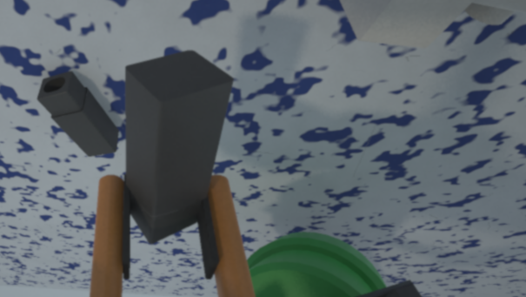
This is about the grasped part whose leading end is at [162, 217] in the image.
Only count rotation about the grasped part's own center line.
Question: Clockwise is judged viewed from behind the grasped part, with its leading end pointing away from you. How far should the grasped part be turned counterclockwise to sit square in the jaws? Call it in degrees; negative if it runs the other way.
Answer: -28
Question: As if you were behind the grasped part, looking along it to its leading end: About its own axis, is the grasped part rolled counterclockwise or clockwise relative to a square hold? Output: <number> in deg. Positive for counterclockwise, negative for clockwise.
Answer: +28
